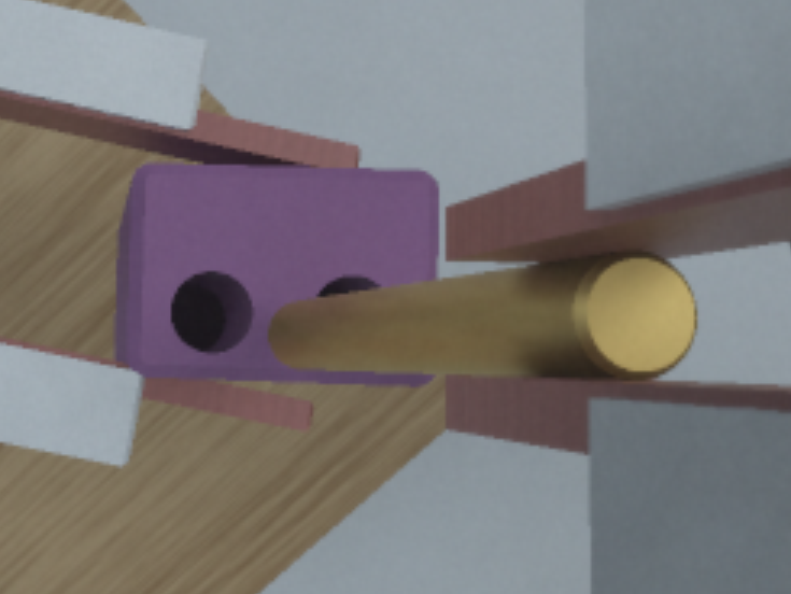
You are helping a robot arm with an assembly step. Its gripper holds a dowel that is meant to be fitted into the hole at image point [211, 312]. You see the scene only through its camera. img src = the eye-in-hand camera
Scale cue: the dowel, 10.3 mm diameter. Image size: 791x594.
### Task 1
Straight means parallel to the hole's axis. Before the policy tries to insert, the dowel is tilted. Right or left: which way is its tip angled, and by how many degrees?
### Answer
Left, 8 degrees

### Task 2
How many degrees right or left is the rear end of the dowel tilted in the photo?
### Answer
8° right.

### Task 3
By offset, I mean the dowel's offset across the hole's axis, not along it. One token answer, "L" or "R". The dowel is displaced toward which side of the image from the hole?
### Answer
R

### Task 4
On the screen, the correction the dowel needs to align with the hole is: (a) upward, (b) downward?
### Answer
(a) upward

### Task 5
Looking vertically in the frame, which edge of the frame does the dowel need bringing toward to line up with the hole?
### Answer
The top edge
